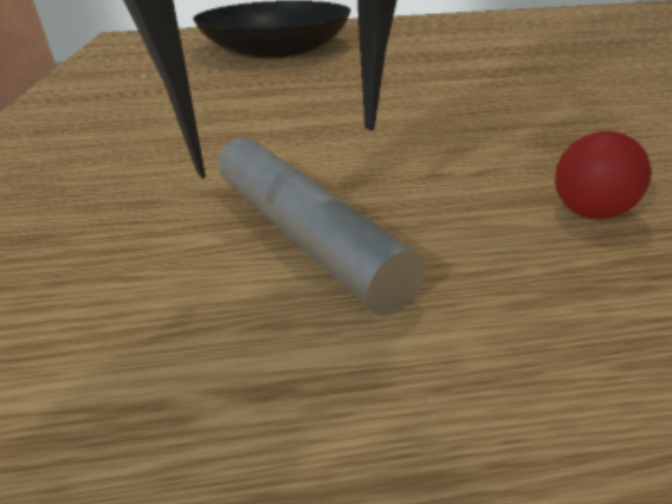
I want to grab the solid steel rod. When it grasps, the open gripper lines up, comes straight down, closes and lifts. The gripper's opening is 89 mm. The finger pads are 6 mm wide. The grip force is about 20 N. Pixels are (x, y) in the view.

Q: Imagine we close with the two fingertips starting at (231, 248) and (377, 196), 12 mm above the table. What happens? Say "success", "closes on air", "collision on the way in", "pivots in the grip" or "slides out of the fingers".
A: success
